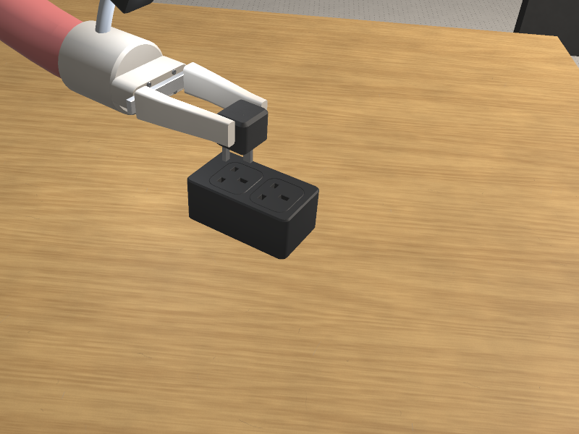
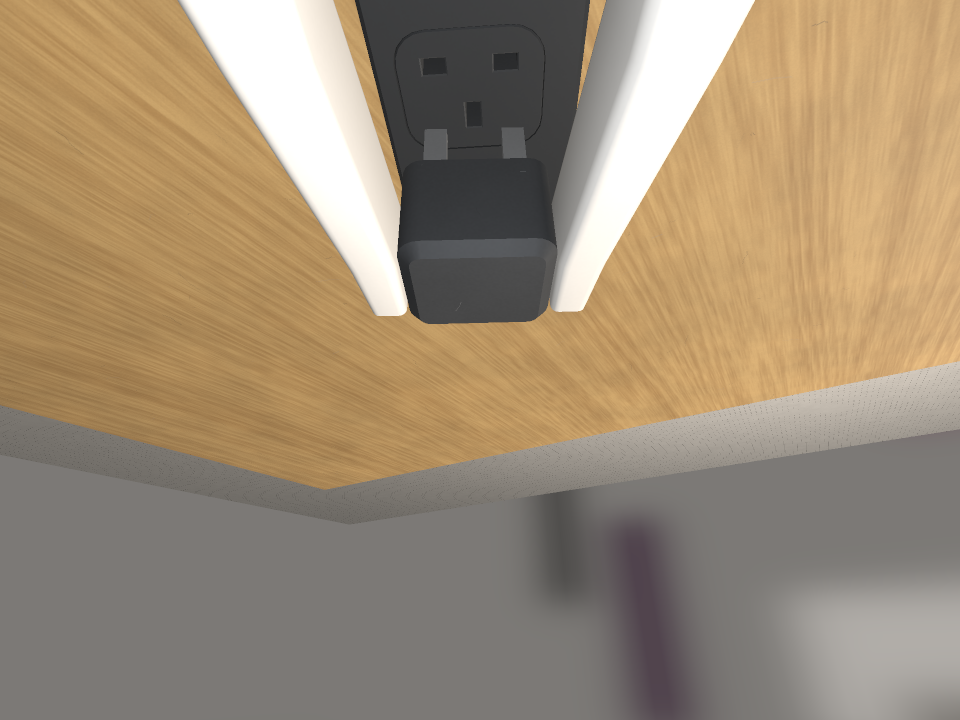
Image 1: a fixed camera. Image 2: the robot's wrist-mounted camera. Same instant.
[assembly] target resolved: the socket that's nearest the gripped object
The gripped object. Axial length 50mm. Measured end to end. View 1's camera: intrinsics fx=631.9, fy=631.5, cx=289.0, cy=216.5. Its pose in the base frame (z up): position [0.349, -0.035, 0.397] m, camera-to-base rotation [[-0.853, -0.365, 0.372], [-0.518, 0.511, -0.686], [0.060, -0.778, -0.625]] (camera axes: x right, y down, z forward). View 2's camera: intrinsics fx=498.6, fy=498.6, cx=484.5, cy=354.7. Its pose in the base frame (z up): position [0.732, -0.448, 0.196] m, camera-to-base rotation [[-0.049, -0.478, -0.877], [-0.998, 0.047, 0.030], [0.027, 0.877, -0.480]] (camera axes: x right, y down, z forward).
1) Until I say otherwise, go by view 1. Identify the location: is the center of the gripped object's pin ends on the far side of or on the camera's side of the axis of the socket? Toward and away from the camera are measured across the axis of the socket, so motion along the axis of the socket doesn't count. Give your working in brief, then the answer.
View 1: leading end at (241, 158), socket at (236, 177)
View 2: leading end at (475, 160), socket at (471, 93)
Let g be the gap along the axis, d the offset away from view 1's camera, and s the offset to the right in view 1
s ≈ 4.7 mm
In view 1 it looks 18.0 mm out along the axis: 0.82 g + 0.58 d = 18.0
In view 2 it looks 18.0 mm out along the axis: 0.55 g - 0.5 d + 0.66 s = 18.0
Solving: g = 24.2 mm, d = -3.2 mm
Answer: camera's side
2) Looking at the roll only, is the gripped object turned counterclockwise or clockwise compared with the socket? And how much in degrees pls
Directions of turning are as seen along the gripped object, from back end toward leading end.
clockwise, 3°
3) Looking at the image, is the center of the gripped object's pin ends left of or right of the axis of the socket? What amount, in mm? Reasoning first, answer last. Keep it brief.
Leading end at (241, 158), socket at (236, 177)
Gap along the axis ≈ 24.2 mm
Pushed straight in, it lands at (241, 179)
Its miss has a component of 4.9 px right
Scale that way ≈ 1.05 px/mm
Offset = 4.9 / 1.05 = 4.7 mm
Answer: right, 4.7 mm
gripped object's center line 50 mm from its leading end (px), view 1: (242, 110)
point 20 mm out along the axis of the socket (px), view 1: (236, 160)
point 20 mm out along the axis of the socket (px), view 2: (472, 135)
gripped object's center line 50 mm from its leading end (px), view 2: (478, 292)
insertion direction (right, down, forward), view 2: [-0.03, -0.88, 0.48]
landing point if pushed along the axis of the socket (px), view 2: (473, 109)
